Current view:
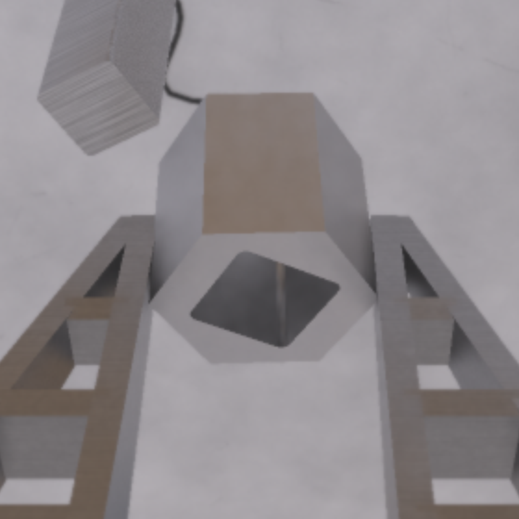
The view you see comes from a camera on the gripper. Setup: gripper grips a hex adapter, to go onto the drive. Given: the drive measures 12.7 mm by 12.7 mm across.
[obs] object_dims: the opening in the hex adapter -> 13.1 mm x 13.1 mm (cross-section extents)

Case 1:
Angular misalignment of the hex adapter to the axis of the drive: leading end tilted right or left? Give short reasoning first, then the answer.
Leading end at x=260, y=159
20 mm back along its center line: x=263, y=276
If it were straight, that would be at x=258, y=270
The difference has a component of 6.4 px right
At about 8.61 px/mm, that's 6.4 / 8.61 = 0.7 mm
Its tail end leans asin(0.7 / 20) = 2° that way, so its leading end points left
=> left

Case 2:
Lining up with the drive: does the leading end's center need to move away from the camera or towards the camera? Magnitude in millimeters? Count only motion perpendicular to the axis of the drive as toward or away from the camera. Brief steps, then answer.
Leading end at x=260, y=159, drive at x=98, y=110
Gap along the axis ≈ 12.9 mm
Pushed straight on, it lands at x=261, y=99
Its miss has a component of 29.3 px towards the camera
Scale that way ≈ 5.69 px/mm
Offset = 29.3 / 5.69 = 5.1 mm
=> 5.1 mm away

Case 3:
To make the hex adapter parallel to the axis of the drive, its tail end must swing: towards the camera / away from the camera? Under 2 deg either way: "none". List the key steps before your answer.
If it were straight, the hex adapter would be seen about 40° from end-on
It's seen about 43° from end-on
Its tail end leans 43 - 40 = 3° away from the camera, so its leading end points towards the camera
=> towards

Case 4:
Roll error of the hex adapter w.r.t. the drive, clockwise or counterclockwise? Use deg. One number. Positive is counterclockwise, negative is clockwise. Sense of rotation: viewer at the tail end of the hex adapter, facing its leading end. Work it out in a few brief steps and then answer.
Across its leading end, its midline runs from x=182, y=127 to x=334, y=188
Matched to the drive, that would run from x=213, y=102 to x=303, y=211
So it's rolled about 30° counterclockwise
=> 30

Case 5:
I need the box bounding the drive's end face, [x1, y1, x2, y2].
[33, 59, 162, 157]

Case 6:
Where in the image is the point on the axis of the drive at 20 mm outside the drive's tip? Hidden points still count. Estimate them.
x=78, y=207

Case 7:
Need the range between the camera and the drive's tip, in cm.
15.7 cm

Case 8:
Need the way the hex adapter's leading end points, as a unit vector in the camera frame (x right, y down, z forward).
[-0.04, -0.66, 0.75]
